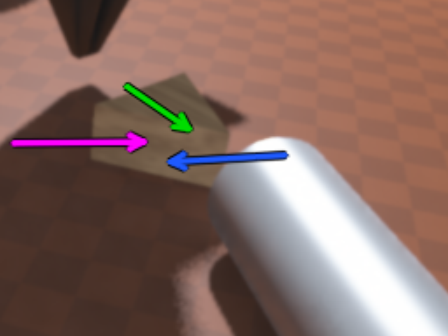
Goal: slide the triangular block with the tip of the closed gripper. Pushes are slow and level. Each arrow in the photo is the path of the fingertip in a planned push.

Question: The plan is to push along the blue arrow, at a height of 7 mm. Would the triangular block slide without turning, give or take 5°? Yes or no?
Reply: No
